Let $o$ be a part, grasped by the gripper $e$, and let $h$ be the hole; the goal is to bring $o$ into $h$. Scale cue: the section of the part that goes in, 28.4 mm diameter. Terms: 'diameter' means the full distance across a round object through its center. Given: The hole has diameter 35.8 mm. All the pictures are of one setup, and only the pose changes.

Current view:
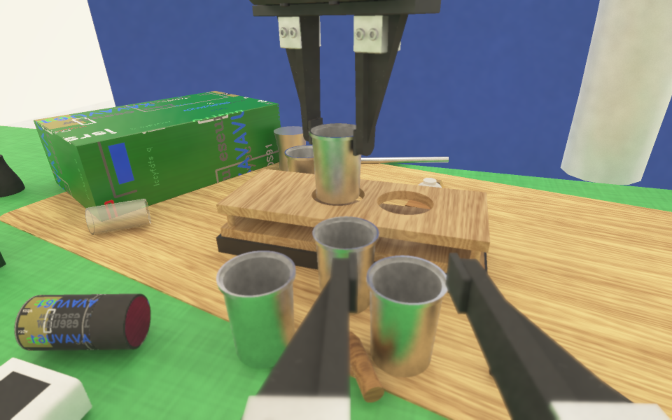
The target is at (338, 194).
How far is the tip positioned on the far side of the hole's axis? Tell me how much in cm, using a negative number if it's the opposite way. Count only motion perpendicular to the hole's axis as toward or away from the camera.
-0.40
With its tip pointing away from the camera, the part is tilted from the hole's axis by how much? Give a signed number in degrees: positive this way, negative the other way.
0
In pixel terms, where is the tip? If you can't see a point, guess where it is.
(337, 194)
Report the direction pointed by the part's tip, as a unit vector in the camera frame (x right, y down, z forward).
[0.02, 0.89, 0.46]
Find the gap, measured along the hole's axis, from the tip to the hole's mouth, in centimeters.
0.14 cm

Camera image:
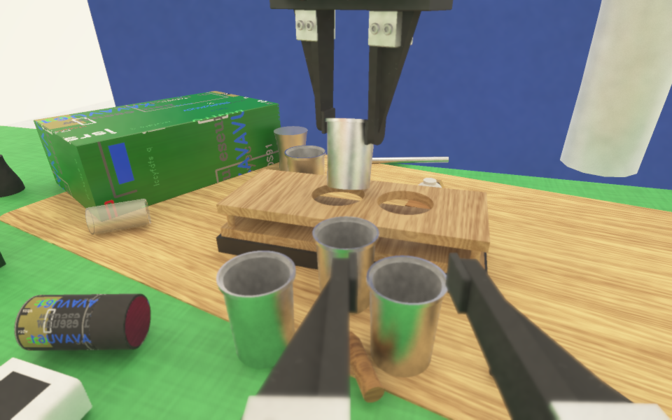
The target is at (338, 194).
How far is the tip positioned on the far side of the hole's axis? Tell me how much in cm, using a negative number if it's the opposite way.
0.06
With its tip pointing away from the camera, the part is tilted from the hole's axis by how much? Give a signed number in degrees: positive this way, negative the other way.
-16
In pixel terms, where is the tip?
(348, 186)
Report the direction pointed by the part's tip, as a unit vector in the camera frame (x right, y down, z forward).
[-0.04, 0.98, 0.20]
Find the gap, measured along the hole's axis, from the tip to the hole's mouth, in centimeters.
0.53 cm

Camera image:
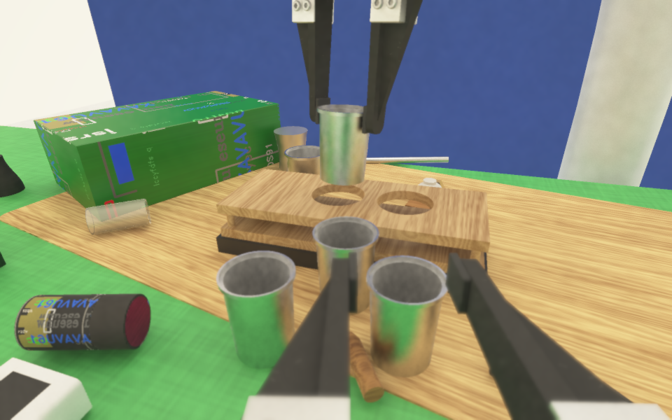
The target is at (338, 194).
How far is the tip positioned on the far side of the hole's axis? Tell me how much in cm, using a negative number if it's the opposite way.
-0.69
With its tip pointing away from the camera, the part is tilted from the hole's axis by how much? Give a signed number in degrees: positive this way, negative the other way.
-4
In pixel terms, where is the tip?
(342, 178)
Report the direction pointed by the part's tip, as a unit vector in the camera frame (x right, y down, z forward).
[-0.04, 0.92, 0.40]
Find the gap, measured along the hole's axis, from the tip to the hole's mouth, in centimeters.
1.45 cm

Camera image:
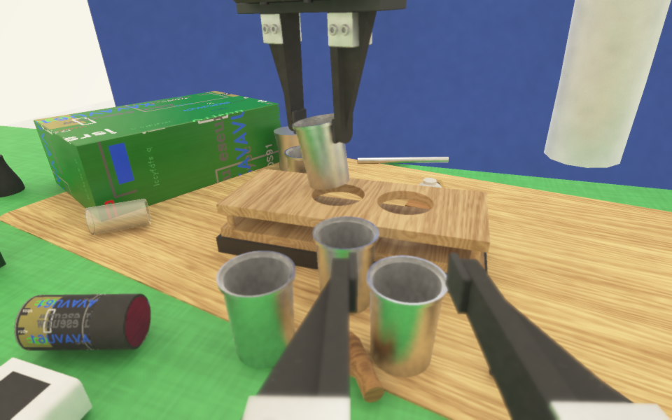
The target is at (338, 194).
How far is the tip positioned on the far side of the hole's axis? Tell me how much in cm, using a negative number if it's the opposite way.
1.29
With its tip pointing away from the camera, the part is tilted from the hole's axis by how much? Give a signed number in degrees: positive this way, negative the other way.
-3
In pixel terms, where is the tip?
(329, 181)
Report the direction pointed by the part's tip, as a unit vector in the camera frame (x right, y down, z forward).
[0.18, 0.90, 0.41]
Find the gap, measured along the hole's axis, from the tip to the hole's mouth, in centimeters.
0.37 cm

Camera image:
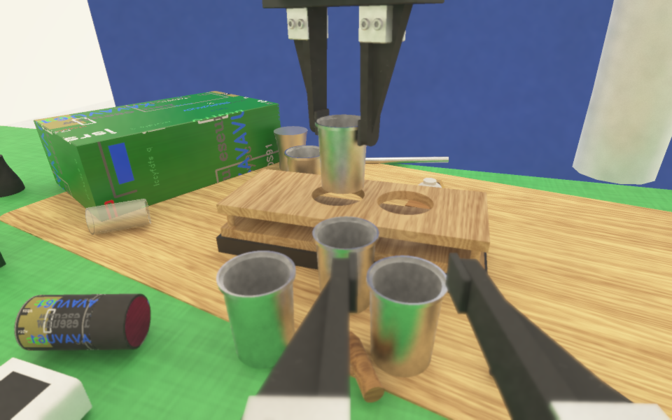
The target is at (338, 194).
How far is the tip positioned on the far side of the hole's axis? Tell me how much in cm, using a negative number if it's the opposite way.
0.18
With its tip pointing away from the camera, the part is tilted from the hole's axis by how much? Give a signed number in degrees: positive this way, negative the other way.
0
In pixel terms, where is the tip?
(342, 185)
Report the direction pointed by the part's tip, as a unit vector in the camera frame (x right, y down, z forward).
[0.02, 0.89, 0.46]
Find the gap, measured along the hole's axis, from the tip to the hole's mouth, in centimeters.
0.56 cm

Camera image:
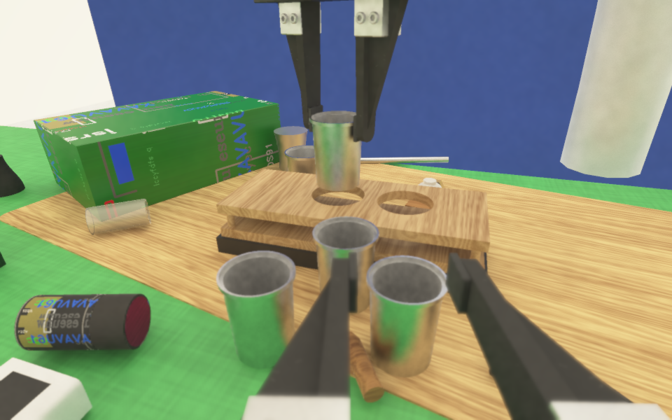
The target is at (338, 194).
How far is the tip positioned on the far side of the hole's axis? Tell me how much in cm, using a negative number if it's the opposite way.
0.00
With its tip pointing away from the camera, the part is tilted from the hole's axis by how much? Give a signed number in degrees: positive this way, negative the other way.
0
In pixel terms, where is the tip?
(338, 182)
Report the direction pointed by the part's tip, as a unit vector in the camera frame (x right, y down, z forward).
[0.02, 0.89, 0.46]
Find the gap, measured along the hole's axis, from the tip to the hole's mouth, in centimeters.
0.85 cm

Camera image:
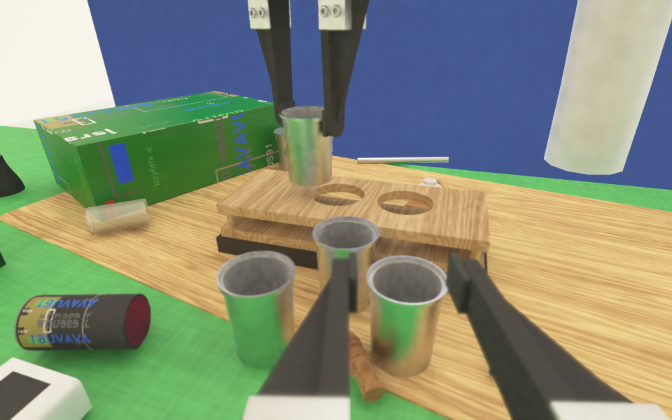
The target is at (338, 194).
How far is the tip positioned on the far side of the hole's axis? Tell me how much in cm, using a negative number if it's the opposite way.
0.15
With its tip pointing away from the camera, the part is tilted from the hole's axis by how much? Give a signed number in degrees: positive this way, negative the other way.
0
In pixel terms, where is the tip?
(310, 177)
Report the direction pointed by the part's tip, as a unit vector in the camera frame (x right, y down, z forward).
[0.01, 0.89, 0.46]
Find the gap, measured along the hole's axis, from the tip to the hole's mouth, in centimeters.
1.17 cm

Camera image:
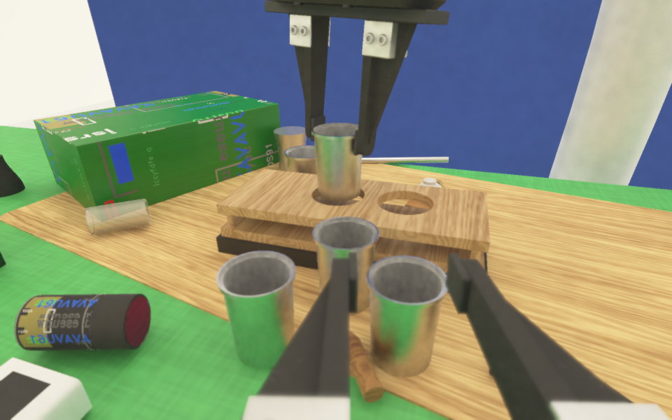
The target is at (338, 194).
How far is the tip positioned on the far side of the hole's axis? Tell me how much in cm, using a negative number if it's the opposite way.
0.24
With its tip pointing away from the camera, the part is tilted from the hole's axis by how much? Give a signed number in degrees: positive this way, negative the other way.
0
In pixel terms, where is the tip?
(339, 192)
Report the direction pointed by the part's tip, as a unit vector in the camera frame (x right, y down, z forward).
[0.01, 0.89, 0.46]
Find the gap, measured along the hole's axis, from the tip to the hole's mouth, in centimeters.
0.02 cm
